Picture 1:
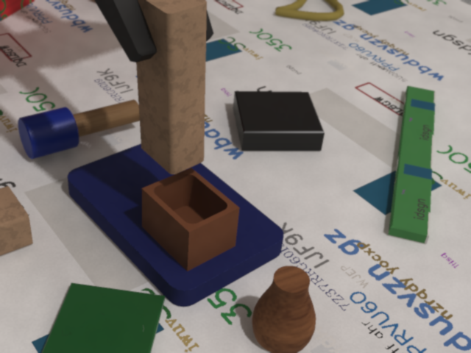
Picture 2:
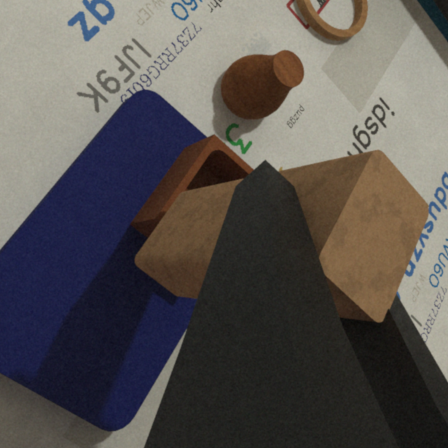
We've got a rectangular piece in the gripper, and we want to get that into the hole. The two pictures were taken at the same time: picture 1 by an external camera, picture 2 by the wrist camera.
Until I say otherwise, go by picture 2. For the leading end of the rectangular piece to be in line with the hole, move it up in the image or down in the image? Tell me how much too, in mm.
9 mm up
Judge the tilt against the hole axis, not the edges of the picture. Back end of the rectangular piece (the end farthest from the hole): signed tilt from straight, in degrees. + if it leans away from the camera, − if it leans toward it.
2°
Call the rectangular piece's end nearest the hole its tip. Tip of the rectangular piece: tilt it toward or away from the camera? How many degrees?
Away, 2°
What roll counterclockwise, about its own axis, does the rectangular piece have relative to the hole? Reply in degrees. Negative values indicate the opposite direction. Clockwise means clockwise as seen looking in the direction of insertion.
-1
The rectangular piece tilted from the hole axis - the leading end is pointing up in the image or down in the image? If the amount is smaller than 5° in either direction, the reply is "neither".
neither
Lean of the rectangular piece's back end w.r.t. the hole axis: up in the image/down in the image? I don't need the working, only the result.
Down
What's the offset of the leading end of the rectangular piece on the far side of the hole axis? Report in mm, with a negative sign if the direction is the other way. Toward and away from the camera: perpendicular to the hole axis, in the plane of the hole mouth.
-16
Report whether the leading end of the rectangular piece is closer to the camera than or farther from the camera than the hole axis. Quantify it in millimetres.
16 mm closer
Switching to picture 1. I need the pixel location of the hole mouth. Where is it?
(190, 197)
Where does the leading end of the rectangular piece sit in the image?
(172, 153)
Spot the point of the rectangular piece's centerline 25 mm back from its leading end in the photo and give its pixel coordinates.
(171, 96)
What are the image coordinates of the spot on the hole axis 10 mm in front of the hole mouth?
(191, 176)
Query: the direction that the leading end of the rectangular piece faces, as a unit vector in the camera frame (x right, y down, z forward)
[-0.04, 0.77, 0.64]
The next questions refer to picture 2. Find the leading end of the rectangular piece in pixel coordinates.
(182, 243)
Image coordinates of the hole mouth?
(217, 200)
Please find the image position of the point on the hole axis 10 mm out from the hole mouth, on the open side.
(236, 196)
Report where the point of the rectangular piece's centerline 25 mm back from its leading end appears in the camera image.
(238, 240)
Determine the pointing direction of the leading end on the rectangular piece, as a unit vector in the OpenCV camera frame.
[-0.60, 0.12, 0.79]
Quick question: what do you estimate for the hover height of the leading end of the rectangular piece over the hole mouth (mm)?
8
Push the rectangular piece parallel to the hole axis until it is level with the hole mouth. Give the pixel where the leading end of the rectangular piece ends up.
(169, 244)
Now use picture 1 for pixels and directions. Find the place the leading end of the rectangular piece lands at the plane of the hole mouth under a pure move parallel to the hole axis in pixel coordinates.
(171, 169)
